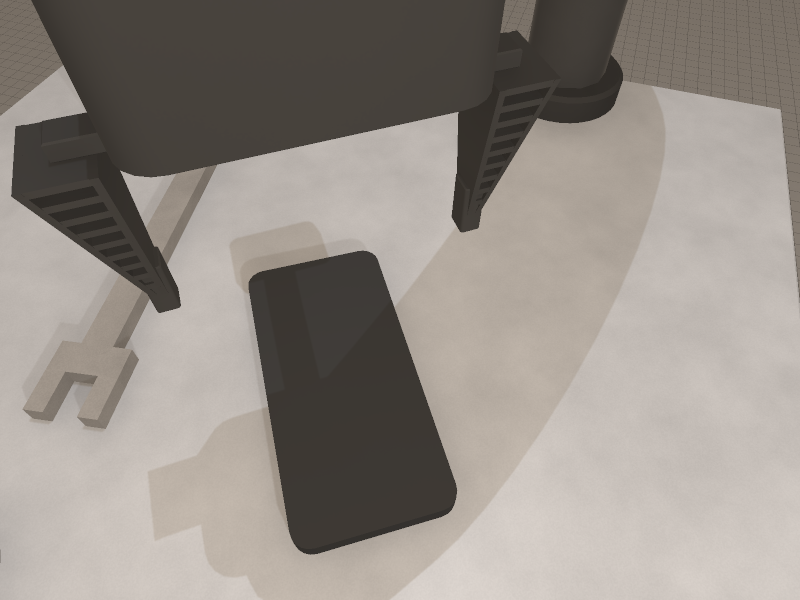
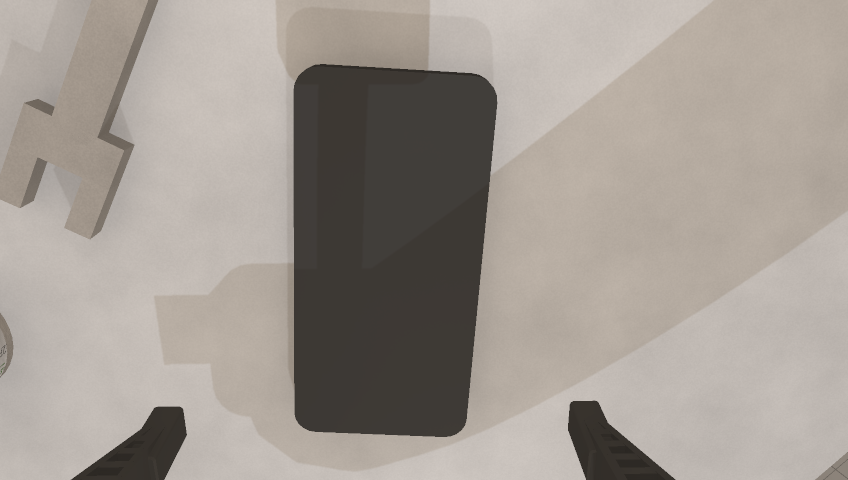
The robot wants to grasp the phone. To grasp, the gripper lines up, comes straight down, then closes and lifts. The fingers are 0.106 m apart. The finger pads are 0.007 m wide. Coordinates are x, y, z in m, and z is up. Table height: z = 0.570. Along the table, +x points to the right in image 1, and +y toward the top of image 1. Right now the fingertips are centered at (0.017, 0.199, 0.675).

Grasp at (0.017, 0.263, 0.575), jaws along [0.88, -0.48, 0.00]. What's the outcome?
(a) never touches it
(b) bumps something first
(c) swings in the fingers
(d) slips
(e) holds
d
